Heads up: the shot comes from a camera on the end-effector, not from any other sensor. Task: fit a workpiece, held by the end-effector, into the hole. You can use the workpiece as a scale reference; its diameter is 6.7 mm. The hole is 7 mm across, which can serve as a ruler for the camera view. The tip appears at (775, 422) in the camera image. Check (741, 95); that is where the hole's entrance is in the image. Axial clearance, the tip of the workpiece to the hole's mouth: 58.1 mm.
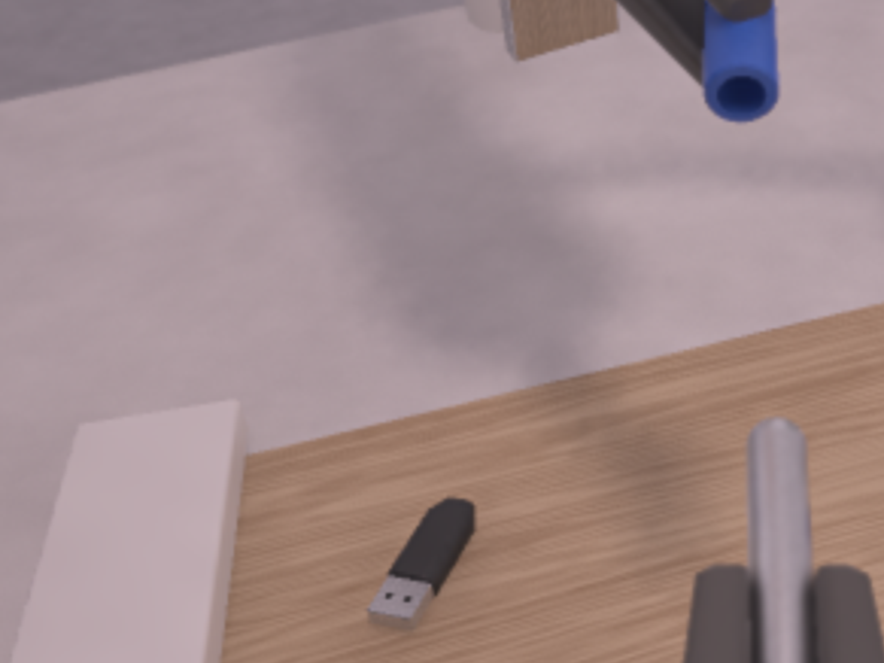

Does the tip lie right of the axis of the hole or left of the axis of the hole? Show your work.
Tip at (775, 422), hole at (741, 95)
Gap along the axis ≈ 58.1 mm
Pushed straight in, it lands at (763, 80)
Its miss has a component of 22.7 px right
Scale that way ≈ 7.22 px/mm
Offset = 22.7 / 7.22 = 3.1 mm
So: right

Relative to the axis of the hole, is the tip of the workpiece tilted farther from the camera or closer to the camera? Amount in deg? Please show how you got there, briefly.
Tip at (775, 422)
20 mm back along its center line: (781, 588)
If it were straight, that would be at (781, 585)
The difference has a component of 2.9 px farther from the camera
At about 4.82 px/mm, that's 2.9 / 4.82 = 0.6 mm
Its back end leans asin(0.6 / 20) = 2° that way, so its tip points closer to the camera
So: 2° closer

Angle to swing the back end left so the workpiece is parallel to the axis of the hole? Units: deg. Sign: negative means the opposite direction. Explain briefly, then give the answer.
Tip at (775, 422)
20 mm back along its center line: (781, 588)
If it were straight, that would be at (781, 585)
The difference has a component of 0.3 px left
At about 9.98 px/mm, that's 0.3 / 9.98 = 0.0 mm
Its back end leans asin(0.0 / 20) = 0° that way
So: 0

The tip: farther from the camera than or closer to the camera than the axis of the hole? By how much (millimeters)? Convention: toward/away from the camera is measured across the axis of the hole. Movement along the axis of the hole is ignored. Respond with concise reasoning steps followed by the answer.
Tip at (775, 422), hole at (741, 95)
Gap along the axis ≈ 58.1 mm
Pushed straight in, it lands at (763, 80)
Its miss has a component of 14.6 px closer to the camera
Scale that way ≈ 5.71 px/mm
Offset = 14.6 / 5.71 = 2.6 mm
So: 2.6 mm closer

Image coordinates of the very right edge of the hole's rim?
(766, 94)

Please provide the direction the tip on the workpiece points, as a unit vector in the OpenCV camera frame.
[0.00, -0.81, 0.59]
